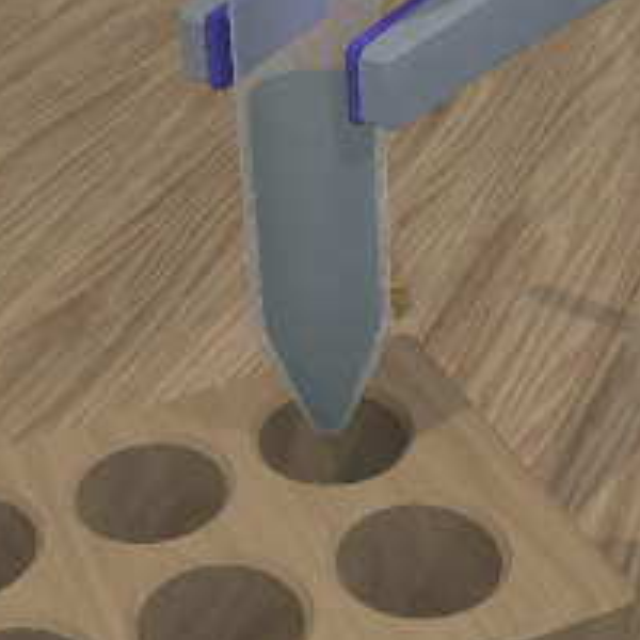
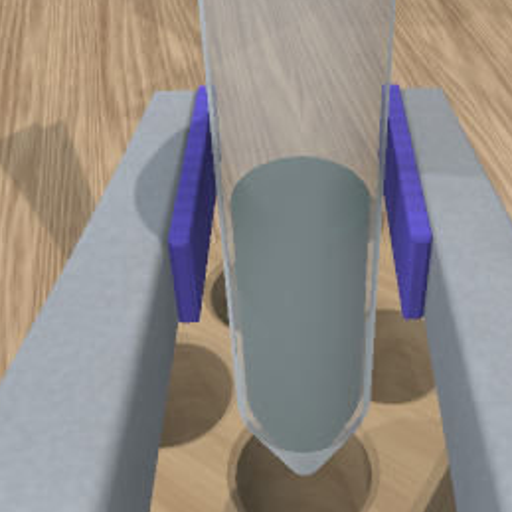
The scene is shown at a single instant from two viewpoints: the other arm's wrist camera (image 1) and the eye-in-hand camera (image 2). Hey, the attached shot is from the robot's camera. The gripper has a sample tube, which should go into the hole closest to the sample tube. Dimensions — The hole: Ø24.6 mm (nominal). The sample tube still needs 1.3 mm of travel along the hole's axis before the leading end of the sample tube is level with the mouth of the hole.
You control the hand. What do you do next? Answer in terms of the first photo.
It's lined up and straight, so slide it straight in.
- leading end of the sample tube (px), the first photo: [328, 425]
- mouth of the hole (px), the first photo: [330, 430]
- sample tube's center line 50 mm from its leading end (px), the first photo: [313, 160]
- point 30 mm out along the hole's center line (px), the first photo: [321, 277]
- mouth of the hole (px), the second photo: [303, 467]
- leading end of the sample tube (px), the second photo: [304, 461]
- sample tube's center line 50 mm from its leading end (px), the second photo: [301, 257]
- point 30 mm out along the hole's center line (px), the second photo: [302, 357]
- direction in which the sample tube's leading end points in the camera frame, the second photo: [0.00, 0.82, 0.57]
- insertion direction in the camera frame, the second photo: [0.00, 0.82, 0.57]
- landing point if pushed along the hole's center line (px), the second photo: [304, 465]
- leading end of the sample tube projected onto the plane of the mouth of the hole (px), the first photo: [328, 431]
